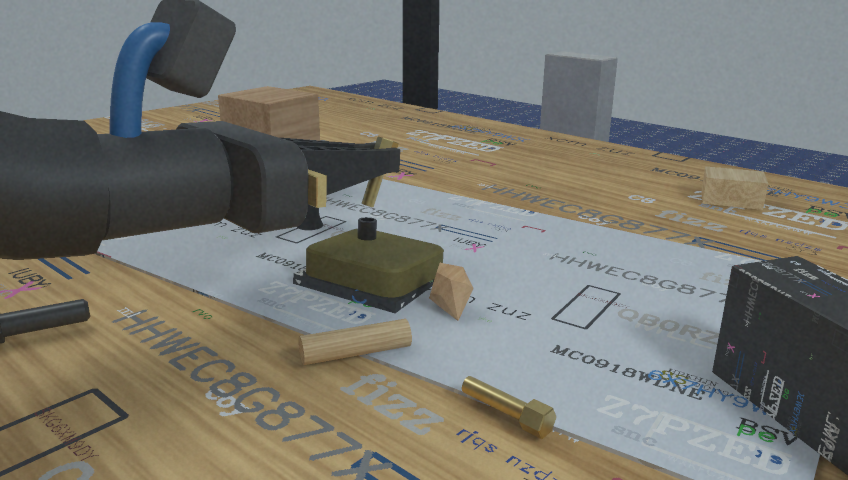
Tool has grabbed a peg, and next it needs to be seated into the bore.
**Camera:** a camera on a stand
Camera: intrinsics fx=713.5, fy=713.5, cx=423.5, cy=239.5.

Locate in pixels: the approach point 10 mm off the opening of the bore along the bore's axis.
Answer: (368, 204)

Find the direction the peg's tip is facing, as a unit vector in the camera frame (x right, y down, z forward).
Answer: [-0.31, 0.95, 0.08]

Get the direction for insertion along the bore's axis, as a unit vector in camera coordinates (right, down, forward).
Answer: [-0.06, 0.95, 0.29]

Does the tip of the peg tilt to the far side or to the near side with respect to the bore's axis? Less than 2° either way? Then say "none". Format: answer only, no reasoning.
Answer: Near side

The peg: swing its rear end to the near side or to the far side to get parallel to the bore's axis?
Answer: Near side

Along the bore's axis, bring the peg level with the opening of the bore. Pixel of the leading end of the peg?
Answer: (366, 219)

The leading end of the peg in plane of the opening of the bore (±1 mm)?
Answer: No

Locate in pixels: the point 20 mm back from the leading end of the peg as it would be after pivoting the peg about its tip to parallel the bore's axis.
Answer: (368, 174)

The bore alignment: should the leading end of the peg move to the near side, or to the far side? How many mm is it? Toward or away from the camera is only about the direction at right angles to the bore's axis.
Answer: Hard to tell from this view: probably between 2.0 mm to the near side and 9.0 mm to the far side. A closer look or another angle would help.

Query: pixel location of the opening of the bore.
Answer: (367, 219)

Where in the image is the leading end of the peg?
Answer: (367, 205)

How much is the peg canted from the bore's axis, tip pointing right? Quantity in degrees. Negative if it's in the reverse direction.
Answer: -15

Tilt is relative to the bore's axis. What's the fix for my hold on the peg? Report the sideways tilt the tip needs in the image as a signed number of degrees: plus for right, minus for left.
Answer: 15°
